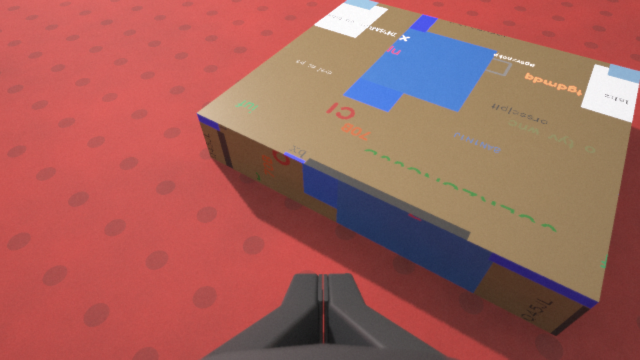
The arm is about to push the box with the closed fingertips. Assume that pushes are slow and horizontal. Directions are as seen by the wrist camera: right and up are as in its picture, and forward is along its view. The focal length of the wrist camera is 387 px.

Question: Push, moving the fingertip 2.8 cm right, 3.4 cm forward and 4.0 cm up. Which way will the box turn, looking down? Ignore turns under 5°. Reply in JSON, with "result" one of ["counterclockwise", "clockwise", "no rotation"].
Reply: {"result": "no rotation"}

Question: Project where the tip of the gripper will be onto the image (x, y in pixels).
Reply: (396, 174)

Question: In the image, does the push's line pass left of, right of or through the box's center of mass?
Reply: Through it

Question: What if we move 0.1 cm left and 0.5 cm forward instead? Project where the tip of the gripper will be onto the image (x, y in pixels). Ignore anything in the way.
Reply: (319, 306)

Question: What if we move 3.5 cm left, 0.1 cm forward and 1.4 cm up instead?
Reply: (200, 261)

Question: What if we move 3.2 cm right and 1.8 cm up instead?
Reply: (435, 250)
